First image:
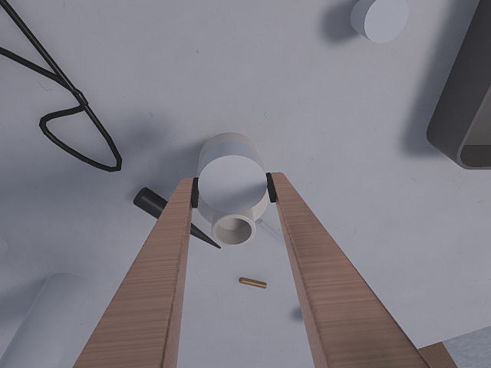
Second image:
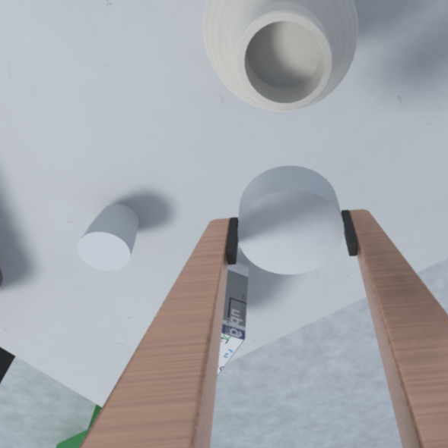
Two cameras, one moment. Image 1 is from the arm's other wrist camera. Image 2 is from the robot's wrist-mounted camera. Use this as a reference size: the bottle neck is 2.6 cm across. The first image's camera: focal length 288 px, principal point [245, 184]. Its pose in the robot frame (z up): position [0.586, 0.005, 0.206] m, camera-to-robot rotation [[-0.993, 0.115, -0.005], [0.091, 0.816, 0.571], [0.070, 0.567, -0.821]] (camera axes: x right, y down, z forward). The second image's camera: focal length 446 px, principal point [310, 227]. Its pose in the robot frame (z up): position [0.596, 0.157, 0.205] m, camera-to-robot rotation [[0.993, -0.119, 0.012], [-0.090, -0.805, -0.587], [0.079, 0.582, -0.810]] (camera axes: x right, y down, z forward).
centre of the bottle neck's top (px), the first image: [233, 231]
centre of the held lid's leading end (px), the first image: [232, 169]
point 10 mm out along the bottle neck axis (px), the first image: [234, 244]
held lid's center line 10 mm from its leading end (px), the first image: [232, 181]
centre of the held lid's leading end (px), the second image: [289, 208]
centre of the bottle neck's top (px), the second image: [284, 64]
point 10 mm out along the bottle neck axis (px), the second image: [286, 75]
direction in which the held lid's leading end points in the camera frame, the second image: [-0.09, -0.59, 0.80]
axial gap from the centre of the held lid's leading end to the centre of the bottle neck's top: 2.5 mm
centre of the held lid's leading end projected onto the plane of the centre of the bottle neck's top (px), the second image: [288, 204]
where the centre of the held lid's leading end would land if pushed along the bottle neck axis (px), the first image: [232, 167]
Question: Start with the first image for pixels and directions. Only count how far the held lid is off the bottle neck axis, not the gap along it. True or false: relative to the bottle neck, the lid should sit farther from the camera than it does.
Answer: True
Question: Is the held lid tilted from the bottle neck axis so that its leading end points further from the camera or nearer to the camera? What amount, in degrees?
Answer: 1 degree further
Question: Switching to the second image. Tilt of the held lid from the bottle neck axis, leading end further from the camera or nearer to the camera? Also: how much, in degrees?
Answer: 1 degree nearer
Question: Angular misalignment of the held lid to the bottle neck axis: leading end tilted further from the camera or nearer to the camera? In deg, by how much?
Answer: 1 degree nearer
